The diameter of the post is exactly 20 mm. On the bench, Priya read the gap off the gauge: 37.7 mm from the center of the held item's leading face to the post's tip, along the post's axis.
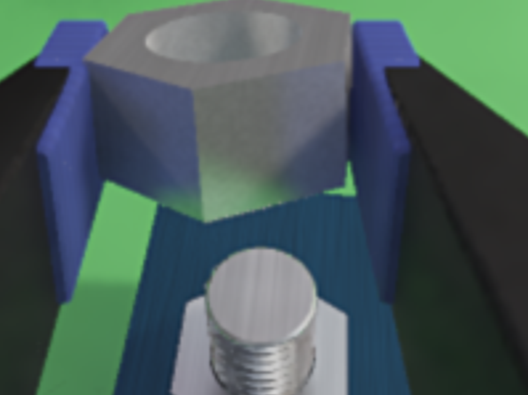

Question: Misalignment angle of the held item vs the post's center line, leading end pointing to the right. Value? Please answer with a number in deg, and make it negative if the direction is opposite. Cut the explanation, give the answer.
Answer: 1

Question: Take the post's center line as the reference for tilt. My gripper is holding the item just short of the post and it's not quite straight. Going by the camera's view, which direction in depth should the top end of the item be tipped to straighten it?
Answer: Toward the camera

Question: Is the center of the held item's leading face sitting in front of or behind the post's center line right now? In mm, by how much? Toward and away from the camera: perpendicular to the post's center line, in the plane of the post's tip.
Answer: In front, 0.7 mm

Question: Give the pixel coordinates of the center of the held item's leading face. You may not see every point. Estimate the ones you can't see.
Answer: [232, 150]

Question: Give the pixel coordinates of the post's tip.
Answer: [260, 293]

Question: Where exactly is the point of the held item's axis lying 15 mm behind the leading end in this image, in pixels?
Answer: [225, 48]

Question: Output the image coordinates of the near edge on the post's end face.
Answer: [263, 341]

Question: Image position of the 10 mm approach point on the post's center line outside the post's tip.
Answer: [259, 260]

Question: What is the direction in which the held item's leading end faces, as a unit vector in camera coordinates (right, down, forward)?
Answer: [0.06, 0.93, 0.37]

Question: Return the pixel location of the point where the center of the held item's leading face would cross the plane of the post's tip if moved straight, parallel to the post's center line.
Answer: [240, 297]
